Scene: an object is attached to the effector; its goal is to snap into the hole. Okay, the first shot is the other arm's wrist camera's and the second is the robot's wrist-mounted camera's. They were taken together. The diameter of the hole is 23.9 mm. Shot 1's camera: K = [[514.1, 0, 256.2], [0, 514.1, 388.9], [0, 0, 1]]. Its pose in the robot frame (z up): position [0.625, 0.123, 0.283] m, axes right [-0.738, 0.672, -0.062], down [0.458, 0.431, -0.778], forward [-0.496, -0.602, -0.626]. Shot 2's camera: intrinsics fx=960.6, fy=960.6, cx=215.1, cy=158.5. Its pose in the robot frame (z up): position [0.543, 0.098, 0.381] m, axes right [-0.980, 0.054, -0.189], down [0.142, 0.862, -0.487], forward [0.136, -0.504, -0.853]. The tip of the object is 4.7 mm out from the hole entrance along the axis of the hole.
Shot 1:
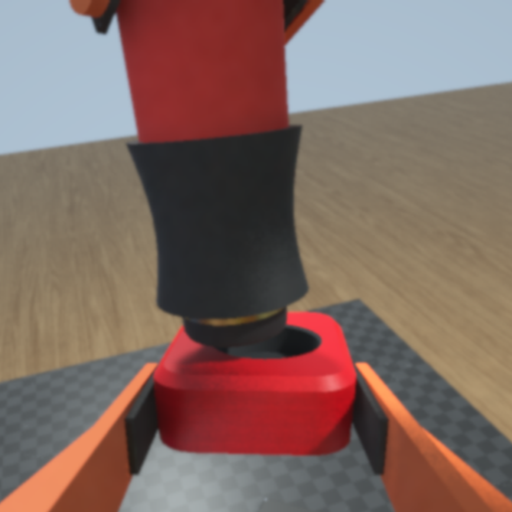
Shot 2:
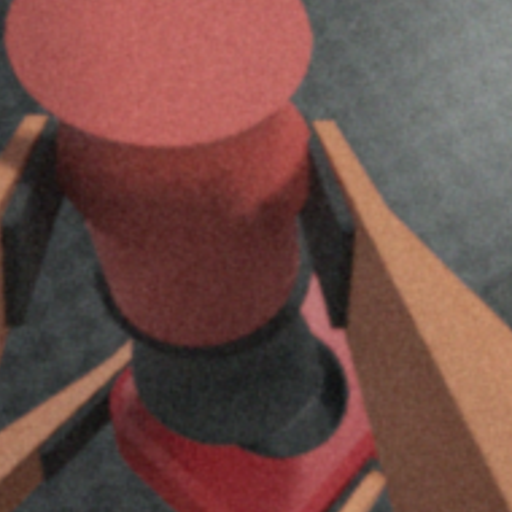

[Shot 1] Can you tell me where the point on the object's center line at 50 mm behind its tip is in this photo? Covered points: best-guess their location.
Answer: (203, 44)
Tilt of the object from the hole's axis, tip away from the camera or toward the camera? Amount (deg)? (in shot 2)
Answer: away, 1°
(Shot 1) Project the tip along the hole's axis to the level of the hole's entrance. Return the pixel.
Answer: (236, 347)
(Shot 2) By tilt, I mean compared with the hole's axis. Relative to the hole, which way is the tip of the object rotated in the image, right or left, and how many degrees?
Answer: Right, 6 degrees
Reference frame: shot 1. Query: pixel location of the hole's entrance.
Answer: (266, 339)
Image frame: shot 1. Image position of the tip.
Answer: (236, 326)
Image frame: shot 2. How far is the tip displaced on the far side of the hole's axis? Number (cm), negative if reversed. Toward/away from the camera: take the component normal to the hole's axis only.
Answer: -0.12
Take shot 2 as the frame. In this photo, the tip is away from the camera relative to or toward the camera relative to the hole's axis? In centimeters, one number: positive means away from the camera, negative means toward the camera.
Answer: -0.12
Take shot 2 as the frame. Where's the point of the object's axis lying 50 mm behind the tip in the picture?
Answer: (191, 202)
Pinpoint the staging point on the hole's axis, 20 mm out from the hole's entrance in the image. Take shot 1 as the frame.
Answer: (266, 248)
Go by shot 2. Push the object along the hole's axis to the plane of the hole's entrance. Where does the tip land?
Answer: (226, 388)
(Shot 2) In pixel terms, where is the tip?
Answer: (227, 375)
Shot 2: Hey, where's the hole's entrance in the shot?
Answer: (276, 387)
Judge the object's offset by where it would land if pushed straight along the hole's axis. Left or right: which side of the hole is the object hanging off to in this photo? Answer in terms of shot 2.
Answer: left
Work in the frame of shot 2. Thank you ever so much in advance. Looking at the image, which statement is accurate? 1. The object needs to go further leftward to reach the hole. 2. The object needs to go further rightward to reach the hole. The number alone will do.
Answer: 2
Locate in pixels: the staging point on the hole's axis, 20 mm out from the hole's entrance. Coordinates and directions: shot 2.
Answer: (284, 331)
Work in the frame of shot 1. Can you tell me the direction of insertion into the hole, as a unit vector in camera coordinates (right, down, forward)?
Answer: [0.00, 0.91, 0.42]
